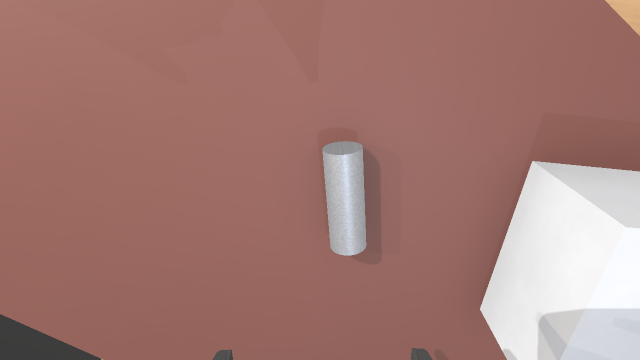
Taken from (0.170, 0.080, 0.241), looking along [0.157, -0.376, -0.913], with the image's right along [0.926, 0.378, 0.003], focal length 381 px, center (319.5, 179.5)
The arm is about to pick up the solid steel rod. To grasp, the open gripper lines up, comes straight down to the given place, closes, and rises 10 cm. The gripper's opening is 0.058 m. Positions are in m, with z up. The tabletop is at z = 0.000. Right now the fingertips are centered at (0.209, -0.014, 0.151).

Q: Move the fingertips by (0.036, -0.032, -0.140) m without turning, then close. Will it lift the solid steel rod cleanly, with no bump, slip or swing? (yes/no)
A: yes
